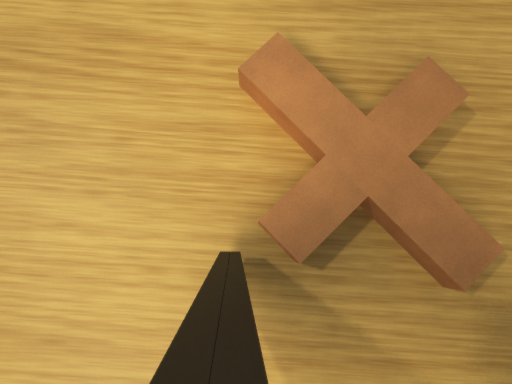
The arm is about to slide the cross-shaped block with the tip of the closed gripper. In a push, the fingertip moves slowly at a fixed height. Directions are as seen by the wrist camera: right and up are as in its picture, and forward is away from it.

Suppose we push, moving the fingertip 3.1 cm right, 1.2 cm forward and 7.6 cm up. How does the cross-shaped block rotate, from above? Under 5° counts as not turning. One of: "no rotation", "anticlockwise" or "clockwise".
clockwise

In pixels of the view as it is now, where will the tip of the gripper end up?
[296, 102]

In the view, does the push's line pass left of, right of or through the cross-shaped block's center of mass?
Left of it

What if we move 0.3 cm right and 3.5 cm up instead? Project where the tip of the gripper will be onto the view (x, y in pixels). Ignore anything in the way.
[237, 188]

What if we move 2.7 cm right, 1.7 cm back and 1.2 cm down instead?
[293, 302]

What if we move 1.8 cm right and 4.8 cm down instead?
[270, 371]

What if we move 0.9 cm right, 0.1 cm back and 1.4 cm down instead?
[250, 297]

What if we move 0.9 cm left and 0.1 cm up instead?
[209, 262]
